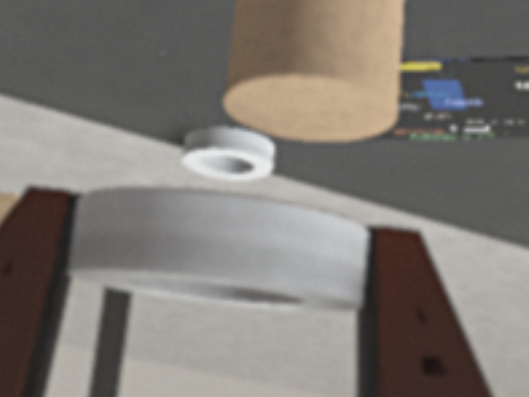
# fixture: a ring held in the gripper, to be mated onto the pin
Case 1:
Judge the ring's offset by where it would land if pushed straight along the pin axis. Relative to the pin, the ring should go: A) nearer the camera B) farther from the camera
A
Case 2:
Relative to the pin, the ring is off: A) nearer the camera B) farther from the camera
B
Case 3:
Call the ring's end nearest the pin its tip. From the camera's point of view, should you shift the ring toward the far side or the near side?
The near side
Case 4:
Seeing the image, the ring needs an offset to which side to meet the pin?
The right
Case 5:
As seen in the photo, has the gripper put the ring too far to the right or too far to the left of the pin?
It has put it too far to the left.
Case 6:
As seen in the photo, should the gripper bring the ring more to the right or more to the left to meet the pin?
It should bring it more to the right.
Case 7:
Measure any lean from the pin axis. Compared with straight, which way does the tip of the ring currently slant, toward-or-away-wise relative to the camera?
Toward the camera
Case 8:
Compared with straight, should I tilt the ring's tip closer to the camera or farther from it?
Farther from the camera.
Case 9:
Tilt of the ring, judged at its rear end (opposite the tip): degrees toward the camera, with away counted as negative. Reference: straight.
-7°
